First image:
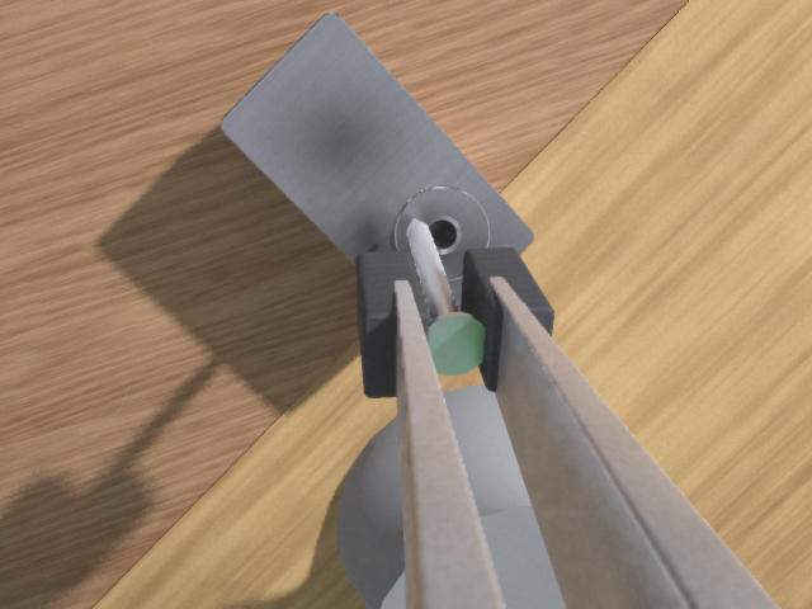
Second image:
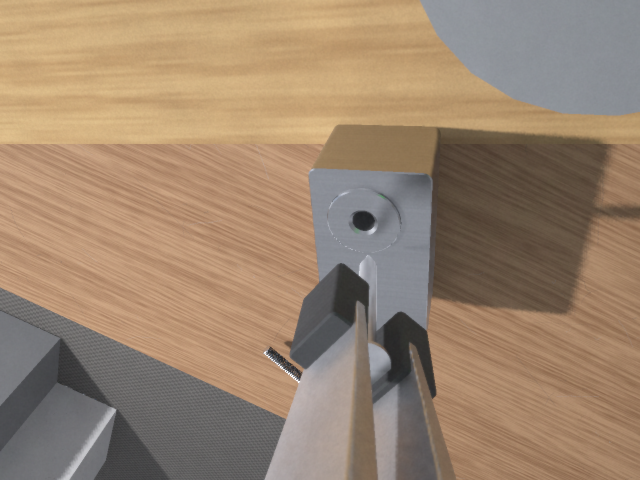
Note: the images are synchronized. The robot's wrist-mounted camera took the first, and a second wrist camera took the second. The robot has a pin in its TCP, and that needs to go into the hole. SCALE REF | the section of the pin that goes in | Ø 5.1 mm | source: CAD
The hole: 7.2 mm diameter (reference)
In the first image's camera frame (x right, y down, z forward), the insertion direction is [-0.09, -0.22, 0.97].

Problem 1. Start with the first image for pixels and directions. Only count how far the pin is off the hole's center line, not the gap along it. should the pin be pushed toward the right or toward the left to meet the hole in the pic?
toward the right
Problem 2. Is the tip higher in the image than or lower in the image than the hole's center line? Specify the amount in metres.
Higher, 0.004 m
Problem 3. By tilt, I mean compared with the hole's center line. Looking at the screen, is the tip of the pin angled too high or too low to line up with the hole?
Too high
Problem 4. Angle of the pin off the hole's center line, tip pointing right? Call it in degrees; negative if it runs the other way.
-1
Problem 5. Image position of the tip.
[414, 219]
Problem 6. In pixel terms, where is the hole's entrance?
[442, 235]
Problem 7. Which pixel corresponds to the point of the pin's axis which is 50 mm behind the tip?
[449, 329]
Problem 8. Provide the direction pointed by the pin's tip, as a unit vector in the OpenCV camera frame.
[-0.11, -0.47, 0.88]
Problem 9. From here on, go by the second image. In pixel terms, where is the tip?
[368, 256]
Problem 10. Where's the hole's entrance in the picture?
[363, 223]
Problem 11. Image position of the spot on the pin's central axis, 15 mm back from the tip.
[367, 278]
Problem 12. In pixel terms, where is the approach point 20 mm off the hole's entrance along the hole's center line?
[349, 261]
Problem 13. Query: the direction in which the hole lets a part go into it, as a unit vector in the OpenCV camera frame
[0.25, -0.56, 0.79]
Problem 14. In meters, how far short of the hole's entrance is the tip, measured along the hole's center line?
0.006 m
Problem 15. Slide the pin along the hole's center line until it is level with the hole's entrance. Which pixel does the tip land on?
[371, 245]
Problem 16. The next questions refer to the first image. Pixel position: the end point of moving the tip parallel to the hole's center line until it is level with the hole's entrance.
[411, 217]
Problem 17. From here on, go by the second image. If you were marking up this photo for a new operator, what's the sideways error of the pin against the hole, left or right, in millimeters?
Right, 5 mm
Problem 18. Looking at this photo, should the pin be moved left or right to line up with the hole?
It should be moved left.
